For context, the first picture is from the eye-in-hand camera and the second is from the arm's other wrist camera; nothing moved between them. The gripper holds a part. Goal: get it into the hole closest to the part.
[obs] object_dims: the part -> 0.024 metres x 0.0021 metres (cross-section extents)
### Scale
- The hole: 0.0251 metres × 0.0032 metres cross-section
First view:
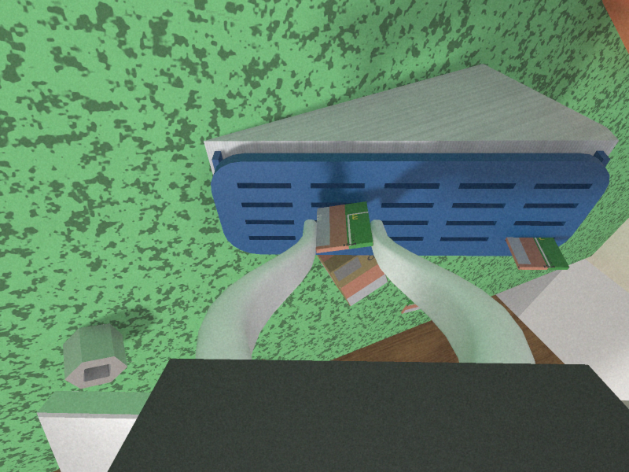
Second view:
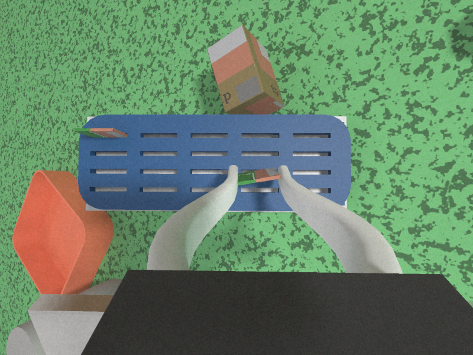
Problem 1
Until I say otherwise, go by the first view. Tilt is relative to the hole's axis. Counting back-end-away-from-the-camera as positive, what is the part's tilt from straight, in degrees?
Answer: -11 degrees

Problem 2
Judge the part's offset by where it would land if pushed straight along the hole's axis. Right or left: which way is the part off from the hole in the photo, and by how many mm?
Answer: Right, 2 mm

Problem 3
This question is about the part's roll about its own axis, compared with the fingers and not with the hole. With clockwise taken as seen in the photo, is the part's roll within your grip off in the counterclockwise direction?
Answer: Yes

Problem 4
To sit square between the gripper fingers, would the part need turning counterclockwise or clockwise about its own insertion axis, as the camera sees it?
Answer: Clockwise

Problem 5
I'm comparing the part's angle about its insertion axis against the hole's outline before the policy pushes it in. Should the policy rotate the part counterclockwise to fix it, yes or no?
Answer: No.
